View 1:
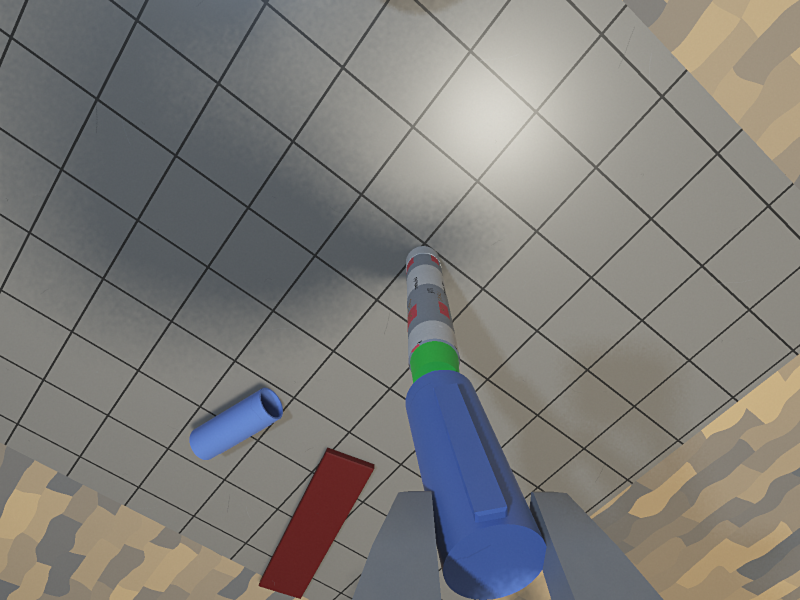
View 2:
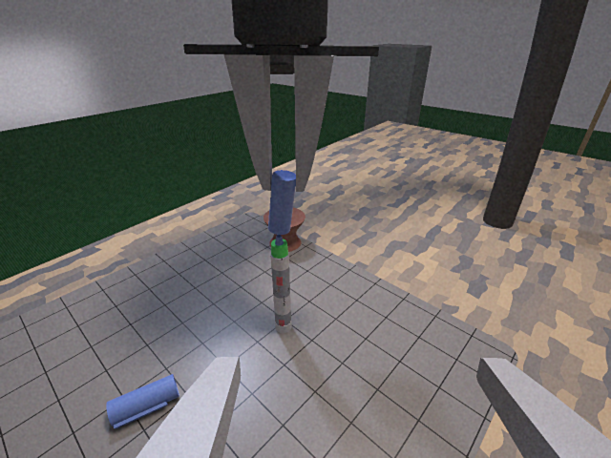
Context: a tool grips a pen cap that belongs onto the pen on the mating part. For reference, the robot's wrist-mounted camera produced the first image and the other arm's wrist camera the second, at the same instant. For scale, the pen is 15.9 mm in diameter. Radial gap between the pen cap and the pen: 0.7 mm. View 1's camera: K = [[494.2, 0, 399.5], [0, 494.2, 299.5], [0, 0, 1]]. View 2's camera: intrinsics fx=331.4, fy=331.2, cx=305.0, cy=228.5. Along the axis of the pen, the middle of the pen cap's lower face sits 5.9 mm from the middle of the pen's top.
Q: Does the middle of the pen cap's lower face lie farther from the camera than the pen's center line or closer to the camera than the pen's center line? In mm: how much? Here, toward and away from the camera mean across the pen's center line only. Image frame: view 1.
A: closer, 2.8 mm
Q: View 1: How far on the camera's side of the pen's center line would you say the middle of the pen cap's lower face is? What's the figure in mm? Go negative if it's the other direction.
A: 2.8
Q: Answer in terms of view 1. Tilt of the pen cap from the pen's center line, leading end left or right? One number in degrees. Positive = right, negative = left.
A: -7
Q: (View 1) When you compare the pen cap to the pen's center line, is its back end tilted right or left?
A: right
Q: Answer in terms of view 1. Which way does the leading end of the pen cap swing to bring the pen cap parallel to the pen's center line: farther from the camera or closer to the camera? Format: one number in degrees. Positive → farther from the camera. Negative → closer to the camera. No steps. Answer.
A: 1
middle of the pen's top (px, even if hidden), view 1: (438, 395)
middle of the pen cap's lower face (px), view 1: (440, 399)
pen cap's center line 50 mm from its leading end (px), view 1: (493, 556)
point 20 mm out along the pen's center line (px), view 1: (443, 441)
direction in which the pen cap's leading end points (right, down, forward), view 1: [-0.12, -0.40, 0.91]
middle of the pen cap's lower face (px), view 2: (279, 228)
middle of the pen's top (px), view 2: (278, 236)
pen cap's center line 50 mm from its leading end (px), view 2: (284, 176)
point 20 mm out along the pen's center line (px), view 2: (277, 216)
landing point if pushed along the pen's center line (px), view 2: (279, 234)
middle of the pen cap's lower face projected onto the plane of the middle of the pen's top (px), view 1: (438, 387)
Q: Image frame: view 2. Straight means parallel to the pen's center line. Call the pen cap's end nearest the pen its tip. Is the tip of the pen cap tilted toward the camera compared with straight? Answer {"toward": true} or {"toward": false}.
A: {"toward": false}
